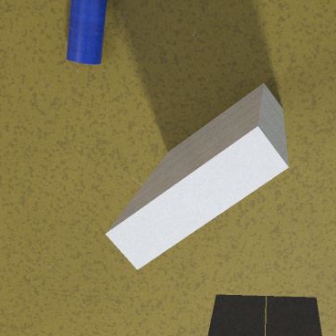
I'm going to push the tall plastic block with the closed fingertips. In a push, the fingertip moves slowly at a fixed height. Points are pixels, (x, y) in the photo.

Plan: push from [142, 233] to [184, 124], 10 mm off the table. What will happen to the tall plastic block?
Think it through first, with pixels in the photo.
In the photo, it goes mostly up.
The center of mass is at [213, 158]. Projected to the push's height, it's at [222, 135].
The push's line passes left of the center of mass.
Pushing up, left of the center of mass, turns it clockwise.
Answer: It slides, and turns clockwise by about 45° (seen from above).
